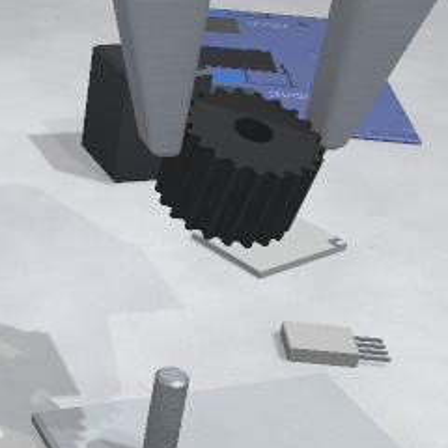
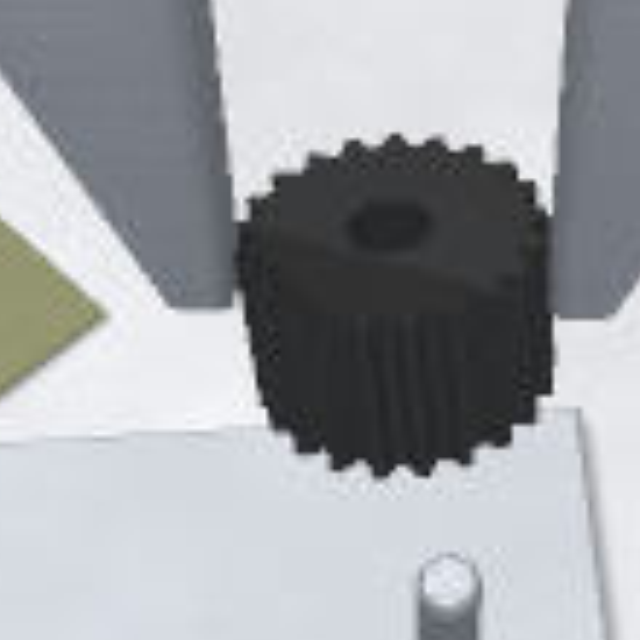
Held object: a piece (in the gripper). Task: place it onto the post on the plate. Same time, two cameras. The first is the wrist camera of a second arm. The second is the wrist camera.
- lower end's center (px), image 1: [222, 200]
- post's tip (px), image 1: [172, 374]
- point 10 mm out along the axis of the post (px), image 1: [181, 326]
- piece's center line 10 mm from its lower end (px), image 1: [243, 152]
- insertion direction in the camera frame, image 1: [-0.04, 0.87, 0.49]
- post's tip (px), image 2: [449, 581]
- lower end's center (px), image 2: [406, 375]
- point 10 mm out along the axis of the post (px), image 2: [449, 527]
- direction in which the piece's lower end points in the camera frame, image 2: [0.06, 0.73, 0.68]
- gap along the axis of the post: 34.1 mm
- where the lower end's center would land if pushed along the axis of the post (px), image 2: [411, 582]
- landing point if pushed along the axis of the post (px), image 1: [190, 372]

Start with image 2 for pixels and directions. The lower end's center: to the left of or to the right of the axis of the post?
left

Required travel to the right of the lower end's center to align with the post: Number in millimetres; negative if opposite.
3.4

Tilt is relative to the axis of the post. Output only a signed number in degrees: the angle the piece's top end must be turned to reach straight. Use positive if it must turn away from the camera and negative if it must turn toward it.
-15

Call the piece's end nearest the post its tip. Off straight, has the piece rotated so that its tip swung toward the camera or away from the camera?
Toward the camera

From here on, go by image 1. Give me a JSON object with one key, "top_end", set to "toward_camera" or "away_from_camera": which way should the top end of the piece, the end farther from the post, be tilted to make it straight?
{"top_end": "away_from_camera"}

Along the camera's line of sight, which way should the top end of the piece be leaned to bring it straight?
Away from the camera
